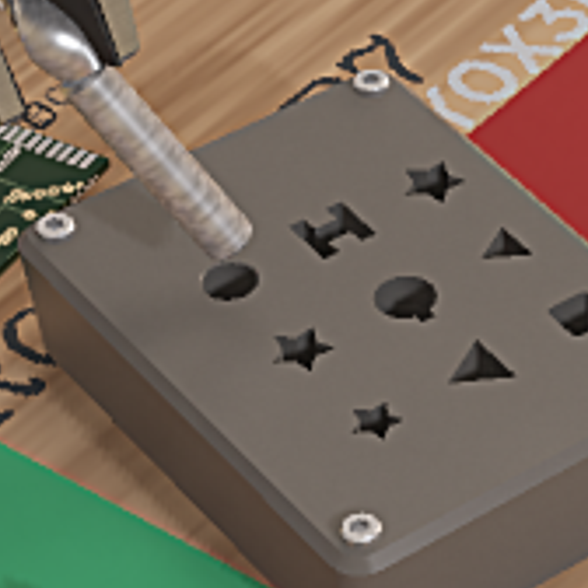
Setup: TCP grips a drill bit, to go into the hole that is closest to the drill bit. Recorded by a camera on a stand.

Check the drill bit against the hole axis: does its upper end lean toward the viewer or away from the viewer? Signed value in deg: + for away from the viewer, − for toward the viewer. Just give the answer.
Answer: 12
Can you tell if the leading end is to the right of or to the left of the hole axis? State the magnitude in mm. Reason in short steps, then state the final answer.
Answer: Leading end at (233, 244), hole at (229, 280)
Gap along the axis ≈ 8.2 mm
Pushed straight in, it lands at (241, 289)
Its miss has a component of 10.6 px to the right
Scale that way ≈ 7.27 px/mm
Offset = 10.6 / 7.27 = 1.5 mm
Final answer: right, 1.5 mm
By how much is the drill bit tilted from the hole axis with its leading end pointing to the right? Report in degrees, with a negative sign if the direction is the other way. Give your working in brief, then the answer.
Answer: Leading end at (233, 244)
30 mm back along its center line: (89, 82)
If it were straight, that would be at (199, 67)
The difference has a component of 112.4 px to the left
At about 7.85 px/mm, that's 112.4 / 7.85 = 14.3 mm
Its upper end leans asin(14.3 / 30) = 28° that way, so its leading end points to the right
Final answer: 28
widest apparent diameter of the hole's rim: 56 px
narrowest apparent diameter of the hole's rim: 37 px
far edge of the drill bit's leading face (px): (233, 233)
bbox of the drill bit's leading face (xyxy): [215, 228, 250, 260]
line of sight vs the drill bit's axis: 65°
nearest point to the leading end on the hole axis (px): (220, 235)
